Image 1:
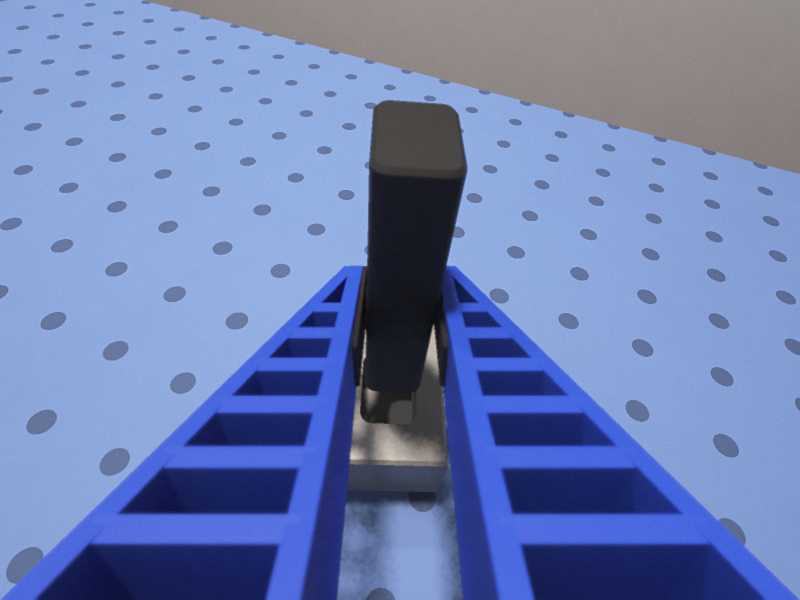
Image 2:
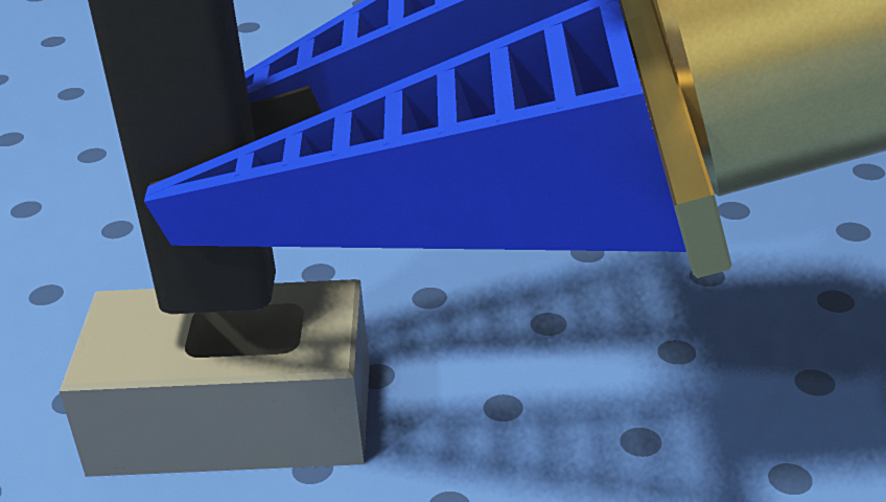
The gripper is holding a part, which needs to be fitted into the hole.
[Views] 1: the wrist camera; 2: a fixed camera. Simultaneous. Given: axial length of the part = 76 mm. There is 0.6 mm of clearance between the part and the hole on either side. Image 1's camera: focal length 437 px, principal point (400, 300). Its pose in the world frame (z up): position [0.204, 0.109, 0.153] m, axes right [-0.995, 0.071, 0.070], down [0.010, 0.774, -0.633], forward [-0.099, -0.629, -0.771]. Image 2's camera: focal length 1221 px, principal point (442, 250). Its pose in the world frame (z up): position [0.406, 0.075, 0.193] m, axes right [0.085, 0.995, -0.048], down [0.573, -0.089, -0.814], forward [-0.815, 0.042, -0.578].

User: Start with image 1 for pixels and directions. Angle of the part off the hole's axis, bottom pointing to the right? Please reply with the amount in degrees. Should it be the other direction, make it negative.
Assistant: 0
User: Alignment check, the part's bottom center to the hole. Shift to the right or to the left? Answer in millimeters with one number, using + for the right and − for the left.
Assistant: 0
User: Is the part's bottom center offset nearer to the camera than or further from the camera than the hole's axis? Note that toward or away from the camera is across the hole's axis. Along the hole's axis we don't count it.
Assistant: further
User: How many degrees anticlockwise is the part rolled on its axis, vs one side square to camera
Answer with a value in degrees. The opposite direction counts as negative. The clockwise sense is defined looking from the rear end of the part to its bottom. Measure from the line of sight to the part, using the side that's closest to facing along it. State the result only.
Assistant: 5
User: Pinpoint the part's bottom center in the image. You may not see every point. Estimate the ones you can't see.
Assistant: (393, 358)
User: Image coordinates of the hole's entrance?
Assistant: (388, 386)
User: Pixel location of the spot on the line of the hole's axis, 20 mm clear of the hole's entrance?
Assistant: (392, 353)
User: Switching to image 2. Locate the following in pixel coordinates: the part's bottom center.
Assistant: (219, 291)
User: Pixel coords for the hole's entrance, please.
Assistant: (245, 329)
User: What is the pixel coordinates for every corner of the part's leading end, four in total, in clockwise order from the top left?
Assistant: (173, 273), (273, 268), (266, 309), (162, 314)
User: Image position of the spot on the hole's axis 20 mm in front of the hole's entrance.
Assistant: (231, 255)
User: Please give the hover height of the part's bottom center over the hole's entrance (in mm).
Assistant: 10 mm
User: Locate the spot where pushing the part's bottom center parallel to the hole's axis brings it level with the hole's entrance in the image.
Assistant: (226, 328)
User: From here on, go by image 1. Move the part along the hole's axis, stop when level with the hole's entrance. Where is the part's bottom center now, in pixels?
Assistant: (391, 375)
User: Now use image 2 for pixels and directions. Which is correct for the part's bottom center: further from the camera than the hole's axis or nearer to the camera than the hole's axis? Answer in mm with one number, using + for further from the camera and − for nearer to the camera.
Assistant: 2
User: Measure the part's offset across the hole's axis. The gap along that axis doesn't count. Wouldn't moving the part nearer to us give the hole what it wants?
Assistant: Yes
